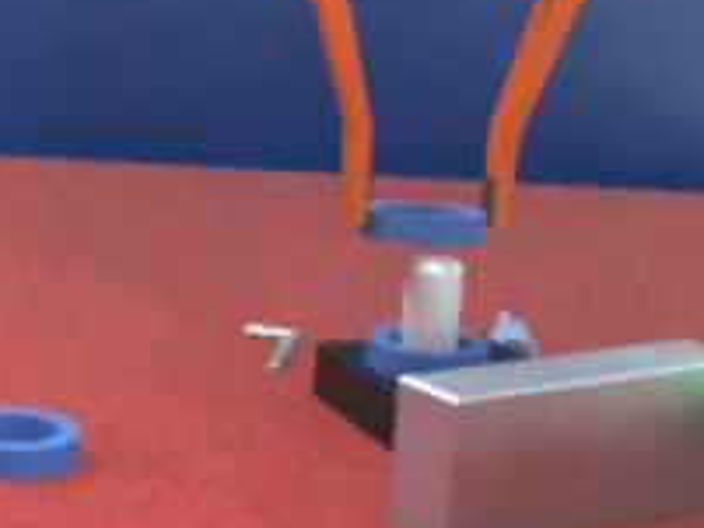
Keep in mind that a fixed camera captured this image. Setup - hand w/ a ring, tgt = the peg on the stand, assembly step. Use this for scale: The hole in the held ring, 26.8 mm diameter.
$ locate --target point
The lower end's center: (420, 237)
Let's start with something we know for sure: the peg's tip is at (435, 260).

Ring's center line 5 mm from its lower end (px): (422, 221)
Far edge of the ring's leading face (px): (421, 229)
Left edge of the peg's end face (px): (413, 258)
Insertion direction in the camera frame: [-0.06, 0.98, 0.17]
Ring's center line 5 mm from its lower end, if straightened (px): (422, 221)
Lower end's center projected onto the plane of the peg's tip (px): (418, 264)

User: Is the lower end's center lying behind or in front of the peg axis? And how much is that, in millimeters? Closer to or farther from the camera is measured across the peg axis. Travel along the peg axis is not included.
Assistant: Can't tell exactly from this view: probably between 24.0 mm in front and 1.0 mm in front. I'd look again from closer, or from another side.

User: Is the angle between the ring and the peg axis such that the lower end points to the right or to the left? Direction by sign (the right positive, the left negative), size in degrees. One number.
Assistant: 0.8

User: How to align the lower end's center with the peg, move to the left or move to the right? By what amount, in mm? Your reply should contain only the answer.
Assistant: Right, 5.1 mm

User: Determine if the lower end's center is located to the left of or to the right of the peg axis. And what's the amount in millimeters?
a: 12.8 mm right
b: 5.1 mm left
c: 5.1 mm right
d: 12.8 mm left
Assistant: b

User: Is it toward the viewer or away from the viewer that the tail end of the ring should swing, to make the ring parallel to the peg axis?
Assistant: Toward

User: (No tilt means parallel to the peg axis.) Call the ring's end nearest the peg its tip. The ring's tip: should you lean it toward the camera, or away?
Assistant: away
